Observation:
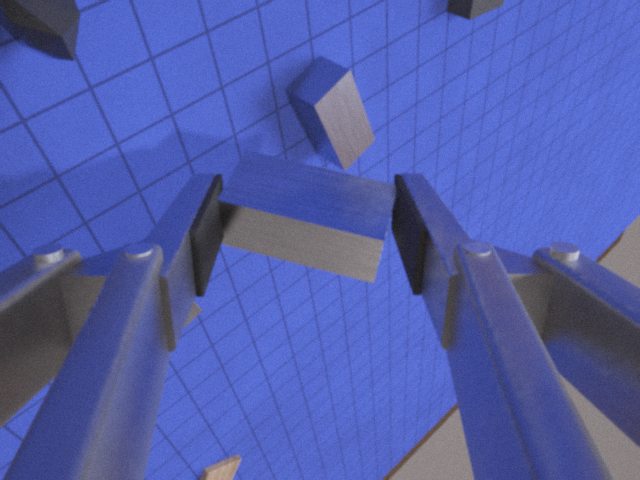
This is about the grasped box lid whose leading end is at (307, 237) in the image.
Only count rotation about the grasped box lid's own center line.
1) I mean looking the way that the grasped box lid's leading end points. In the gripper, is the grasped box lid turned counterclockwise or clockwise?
clockwise
